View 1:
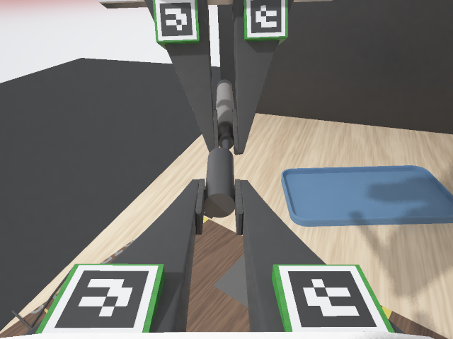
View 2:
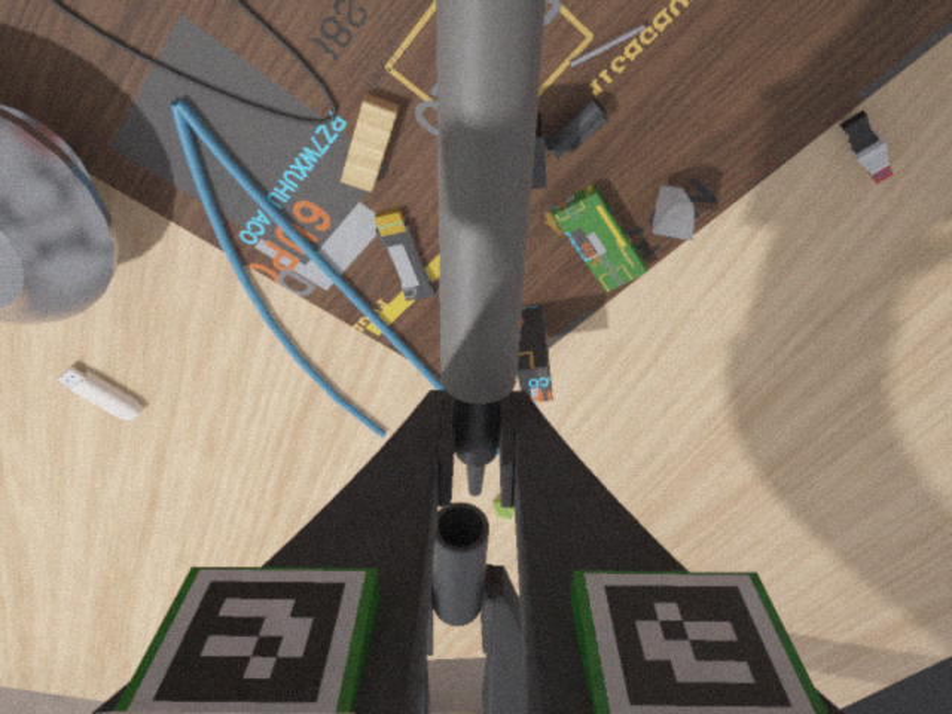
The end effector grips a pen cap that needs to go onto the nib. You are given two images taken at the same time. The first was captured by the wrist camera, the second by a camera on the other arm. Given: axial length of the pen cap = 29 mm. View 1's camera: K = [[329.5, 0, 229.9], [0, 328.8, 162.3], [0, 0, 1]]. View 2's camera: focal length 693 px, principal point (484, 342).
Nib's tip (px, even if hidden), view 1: (226, 152)
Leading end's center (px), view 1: (220, 158)
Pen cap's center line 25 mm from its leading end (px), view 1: (219, 197)
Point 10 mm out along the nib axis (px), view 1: (226, 162)
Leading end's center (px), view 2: (460, 526)
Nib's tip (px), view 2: (475, 491)
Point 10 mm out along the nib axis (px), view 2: (473, 528)
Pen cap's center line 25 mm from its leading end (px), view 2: (458, 592)
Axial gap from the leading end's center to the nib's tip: 8.1 mm
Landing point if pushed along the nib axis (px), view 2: (460, 495)
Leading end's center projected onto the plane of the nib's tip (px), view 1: (220, 150)

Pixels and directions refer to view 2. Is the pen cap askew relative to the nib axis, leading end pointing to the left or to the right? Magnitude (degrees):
Right, 1°

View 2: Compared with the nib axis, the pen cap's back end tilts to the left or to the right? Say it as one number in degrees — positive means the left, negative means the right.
1

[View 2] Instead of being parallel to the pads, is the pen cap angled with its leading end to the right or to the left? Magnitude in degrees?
0°

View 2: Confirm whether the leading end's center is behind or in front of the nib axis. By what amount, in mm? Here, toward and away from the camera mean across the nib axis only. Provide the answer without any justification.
In front, 1.0 mm

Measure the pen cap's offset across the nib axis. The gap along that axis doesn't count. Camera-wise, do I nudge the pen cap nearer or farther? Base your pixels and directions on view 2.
farther

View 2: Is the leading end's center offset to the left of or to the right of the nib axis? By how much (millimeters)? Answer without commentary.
Left, 2.3 mm

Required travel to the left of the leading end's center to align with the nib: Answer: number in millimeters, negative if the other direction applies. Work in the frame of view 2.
-2.3

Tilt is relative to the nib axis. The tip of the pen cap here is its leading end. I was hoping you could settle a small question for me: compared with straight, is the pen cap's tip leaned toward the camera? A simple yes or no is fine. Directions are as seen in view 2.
Yes

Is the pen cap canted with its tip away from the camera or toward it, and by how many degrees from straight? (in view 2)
Tip toward the camera, 7°
